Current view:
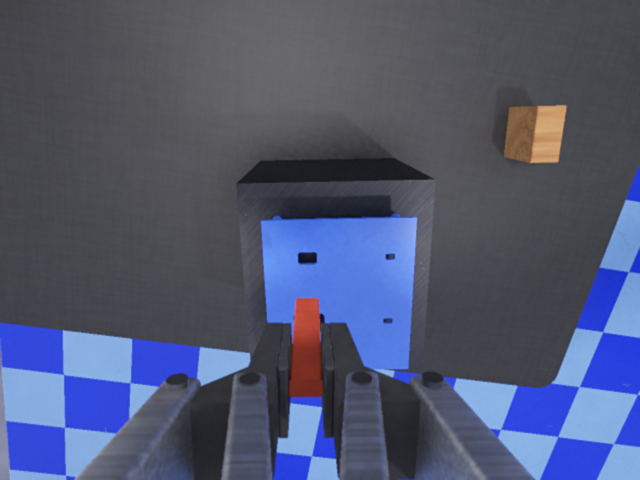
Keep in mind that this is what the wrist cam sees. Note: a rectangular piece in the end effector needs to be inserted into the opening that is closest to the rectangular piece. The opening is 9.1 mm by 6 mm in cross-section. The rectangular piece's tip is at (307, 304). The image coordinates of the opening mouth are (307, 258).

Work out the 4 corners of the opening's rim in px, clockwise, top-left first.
(297, 252), (317, 252), (317, 264), (298, 264)
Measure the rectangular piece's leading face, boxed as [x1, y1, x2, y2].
[295, 297, 318, 311]
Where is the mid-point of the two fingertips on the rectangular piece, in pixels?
(306, 352)
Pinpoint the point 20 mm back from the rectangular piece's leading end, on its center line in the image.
(306, 332)
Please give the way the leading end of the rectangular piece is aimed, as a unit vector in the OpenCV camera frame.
[-0.02, -0.30, 0.95]
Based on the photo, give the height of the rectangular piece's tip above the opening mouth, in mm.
41.0
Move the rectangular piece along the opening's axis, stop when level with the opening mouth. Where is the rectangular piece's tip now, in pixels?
(307, 265)
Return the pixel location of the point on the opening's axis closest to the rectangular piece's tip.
(306, 296)
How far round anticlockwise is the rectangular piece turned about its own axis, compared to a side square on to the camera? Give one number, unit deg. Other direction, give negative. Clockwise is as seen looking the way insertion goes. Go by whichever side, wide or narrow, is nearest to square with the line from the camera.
1
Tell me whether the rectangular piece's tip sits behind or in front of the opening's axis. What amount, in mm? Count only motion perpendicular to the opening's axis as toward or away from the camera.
3.2 mm behind
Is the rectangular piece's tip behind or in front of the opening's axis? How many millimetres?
3.2 mm behind
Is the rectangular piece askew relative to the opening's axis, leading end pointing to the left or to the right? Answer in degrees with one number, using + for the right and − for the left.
0
